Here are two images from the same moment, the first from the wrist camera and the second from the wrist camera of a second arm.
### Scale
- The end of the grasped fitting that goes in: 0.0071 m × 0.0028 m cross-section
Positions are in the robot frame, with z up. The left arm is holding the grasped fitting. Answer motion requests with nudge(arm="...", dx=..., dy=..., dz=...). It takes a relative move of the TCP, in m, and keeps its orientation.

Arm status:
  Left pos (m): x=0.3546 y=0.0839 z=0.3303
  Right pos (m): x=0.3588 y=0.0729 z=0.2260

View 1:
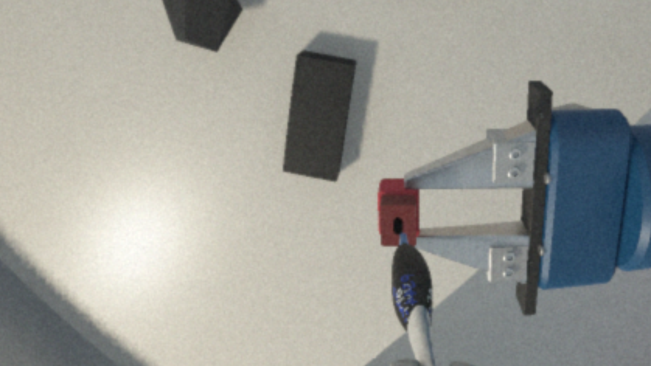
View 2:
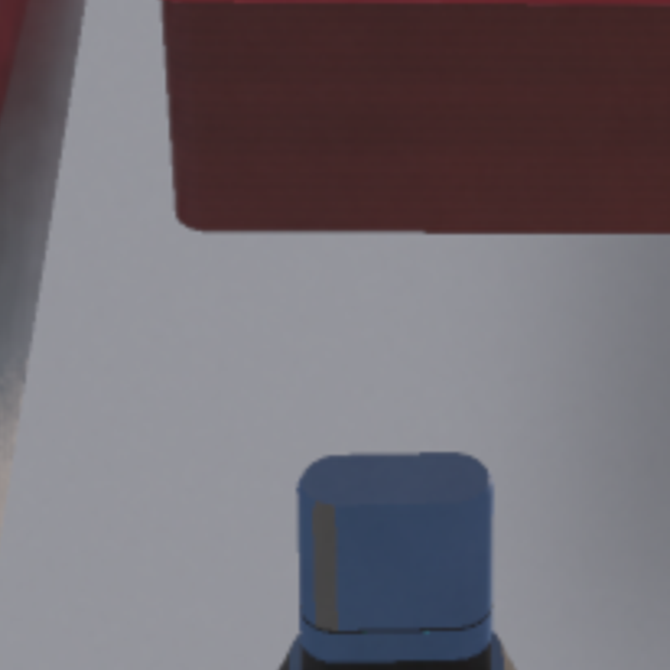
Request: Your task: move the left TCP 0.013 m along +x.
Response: nudge(arm="left", dx=0.0130, dy=0.0000, dz=0.0000)
